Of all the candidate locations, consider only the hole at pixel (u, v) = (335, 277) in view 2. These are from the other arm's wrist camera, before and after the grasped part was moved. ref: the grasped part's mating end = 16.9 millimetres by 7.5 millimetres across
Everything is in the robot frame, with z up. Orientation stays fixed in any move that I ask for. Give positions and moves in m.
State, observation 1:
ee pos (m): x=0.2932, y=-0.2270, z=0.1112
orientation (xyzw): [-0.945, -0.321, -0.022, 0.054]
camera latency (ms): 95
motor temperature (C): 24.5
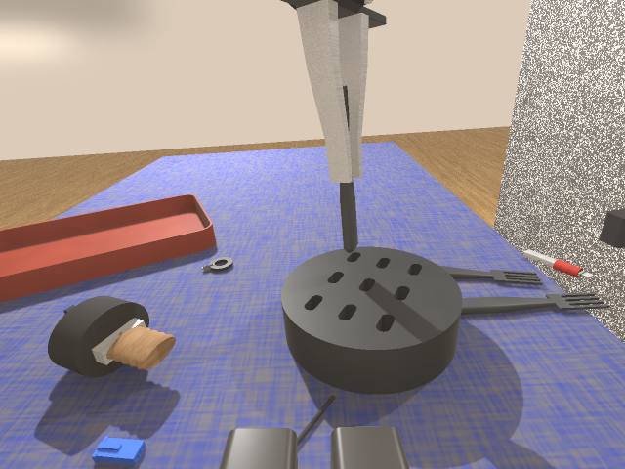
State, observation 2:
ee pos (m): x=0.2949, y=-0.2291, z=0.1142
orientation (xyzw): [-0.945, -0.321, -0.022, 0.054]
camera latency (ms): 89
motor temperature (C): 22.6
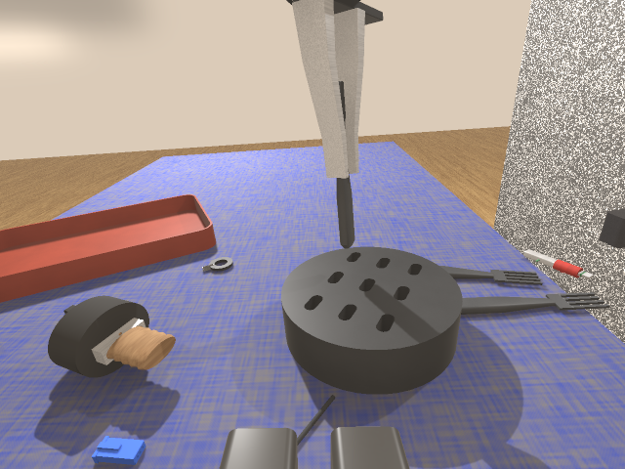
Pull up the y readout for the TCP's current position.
-0.2291
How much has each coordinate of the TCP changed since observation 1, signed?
x=0.0017, y=-0.0021, z=0.0030
